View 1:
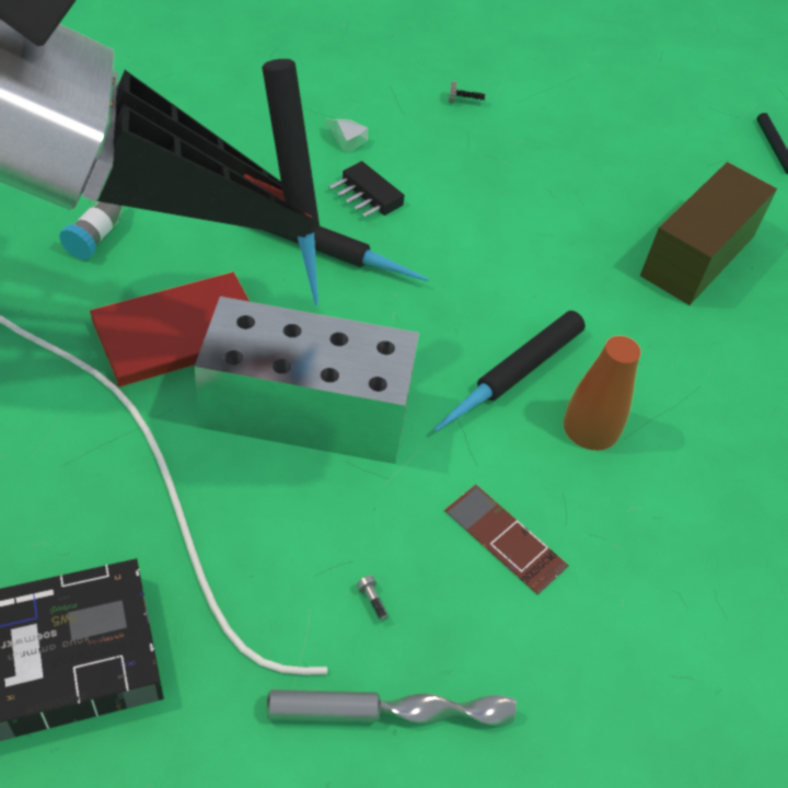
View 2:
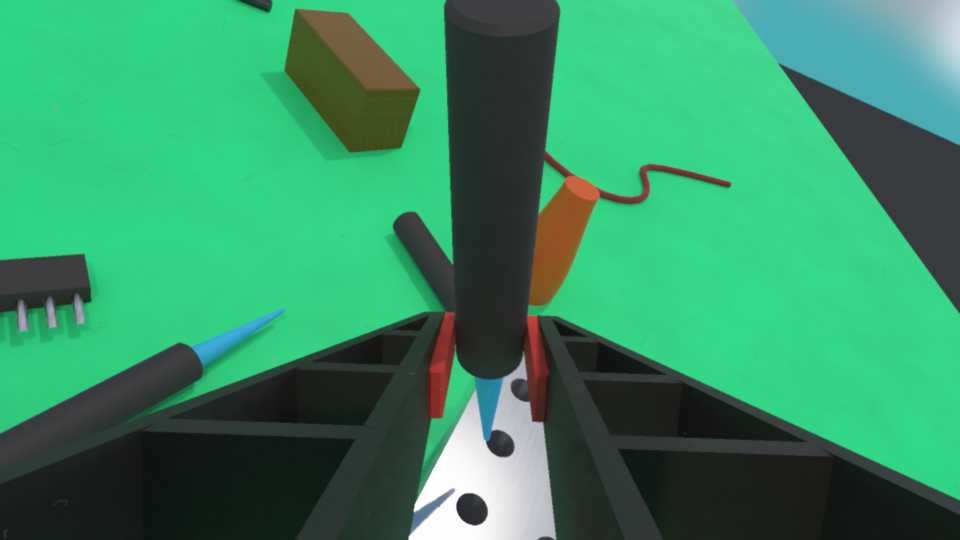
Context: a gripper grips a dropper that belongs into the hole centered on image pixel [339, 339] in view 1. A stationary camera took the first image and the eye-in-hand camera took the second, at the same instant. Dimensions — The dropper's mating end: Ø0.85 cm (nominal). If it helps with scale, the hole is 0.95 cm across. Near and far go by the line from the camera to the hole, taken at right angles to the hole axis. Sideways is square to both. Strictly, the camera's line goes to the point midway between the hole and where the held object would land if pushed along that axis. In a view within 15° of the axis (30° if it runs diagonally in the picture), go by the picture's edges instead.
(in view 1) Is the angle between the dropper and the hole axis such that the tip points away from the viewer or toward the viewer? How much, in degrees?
toward, 18.1°

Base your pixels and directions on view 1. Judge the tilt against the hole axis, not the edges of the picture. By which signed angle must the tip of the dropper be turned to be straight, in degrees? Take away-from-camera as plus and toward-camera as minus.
+18.1°

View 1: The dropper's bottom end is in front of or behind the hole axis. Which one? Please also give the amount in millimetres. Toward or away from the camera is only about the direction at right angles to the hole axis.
behind, 7.9 mm

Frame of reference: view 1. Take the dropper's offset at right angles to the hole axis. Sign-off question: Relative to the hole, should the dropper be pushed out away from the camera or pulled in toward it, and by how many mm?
In toward the camera, 7.9 mm

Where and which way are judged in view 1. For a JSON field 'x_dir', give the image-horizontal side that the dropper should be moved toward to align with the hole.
right

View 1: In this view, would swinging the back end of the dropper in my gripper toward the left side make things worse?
Yes

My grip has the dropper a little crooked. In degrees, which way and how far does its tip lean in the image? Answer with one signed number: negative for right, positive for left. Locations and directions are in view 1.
-11.0°
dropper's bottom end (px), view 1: [316, 304]
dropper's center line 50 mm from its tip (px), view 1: [301, 211]
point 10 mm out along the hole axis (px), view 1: [340, 326]
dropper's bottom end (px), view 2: [486, 438]
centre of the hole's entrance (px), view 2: [500, 443]
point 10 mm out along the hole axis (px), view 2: [513, 425]
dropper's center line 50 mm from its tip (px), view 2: [490, 328]
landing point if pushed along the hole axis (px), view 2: [466, 467]
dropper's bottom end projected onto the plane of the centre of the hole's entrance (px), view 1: [315, 325]

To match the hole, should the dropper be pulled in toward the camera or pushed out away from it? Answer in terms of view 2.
Pushed out

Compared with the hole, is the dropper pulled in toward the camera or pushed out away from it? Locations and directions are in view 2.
Pulled in

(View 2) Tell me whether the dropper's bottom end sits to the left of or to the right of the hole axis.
left

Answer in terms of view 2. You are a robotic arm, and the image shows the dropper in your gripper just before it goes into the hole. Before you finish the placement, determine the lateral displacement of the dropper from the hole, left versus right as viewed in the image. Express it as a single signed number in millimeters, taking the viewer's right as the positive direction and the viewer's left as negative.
-4.0 mm
